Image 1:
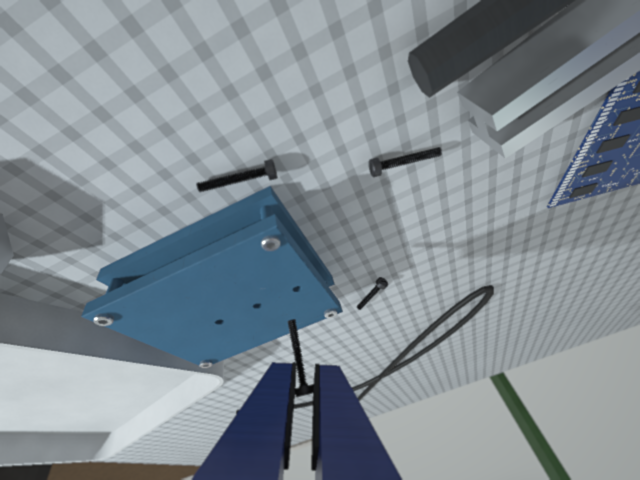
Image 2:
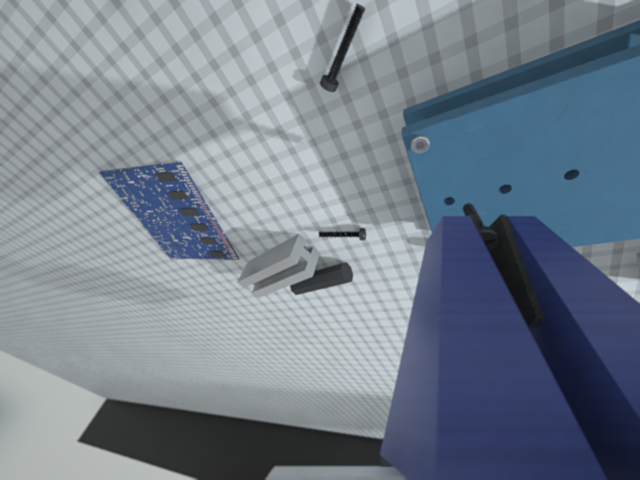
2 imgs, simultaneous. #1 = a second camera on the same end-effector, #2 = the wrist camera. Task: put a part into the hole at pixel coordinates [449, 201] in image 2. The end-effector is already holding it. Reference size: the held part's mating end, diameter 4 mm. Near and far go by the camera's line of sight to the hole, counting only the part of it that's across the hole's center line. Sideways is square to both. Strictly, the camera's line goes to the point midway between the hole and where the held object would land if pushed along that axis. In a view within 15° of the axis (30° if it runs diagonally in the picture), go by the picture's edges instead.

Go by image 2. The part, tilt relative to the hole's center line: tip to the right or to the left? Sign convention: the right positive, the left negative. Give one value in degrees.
-5
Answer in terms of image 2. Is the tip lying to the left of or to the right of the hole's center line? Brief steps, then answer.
Tip at [468, 207], hole at [449, 201]
Gap along the axis ≈ 11.4 mm
Pushed straight in, it lands at [464, 190]
Its miss has a component of 17.1 px to the right
Scale that way ≈ 2.69 px/mm
Offset = 17.1 / 2.69 = 6.4 mm
Answer: Right
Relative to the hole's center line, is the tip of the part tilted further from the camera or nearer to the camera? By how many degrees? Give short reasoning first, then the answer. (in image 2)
Tip at [468, 207]
20 mm back along its center line: [478, 229]
If it were straight, that would be at [475, 245]
The difference has a component of 13.2 px nearer to the camera
At about 2.21 px/mm, that's 13.2 / 2.21 = 6.0 mm
Its rear end leans asin(6.0 / 20) = 17° that way, so its tip points further from the camera
Answer: Further, 17°
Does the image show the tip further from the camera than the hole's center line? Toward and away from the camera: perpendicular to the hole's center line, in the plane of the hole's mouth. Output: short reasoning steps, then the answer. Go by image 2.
Image 2: tip at [468, 207], hole at [449, 201]
Image 1: tip at [291, 320], hole at [297, 289]
Let g be the gap along the axis, d the offset away from image 2's camera, and s the offset to the right in image 2
s ≈ 6.3 mm
In image 2 it looks 3.5 mm out along the axis: 0.6 g + 0.8 d - 0.03 s = 3.5
In image 1 it looks 12.6 mm out along the axis: 0.82 g - 0.55 d + 0.17 s = 12.6
Solving: g = 11.4 mm, d = -3.9 mm
Answer: No
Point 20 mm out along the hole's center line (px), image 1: [304, 329]
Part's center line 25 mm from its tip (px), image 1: [302, 382]
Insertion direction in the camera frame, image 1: [-0.21, -0.70, 0.68]
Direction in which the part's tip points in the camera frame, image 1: [-0.22, -0.88, 0.43]
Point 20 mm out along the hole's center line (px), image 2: [453, 233]
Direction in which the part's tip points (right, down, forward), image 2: [0.27, -0.44, 0.86]
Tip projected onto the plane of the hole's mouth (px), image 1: [288, 298]
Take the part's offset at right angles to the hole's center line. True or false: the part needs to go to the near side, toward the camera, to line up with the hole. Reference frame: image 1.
True
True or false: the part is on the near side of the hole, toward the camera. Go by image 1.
False
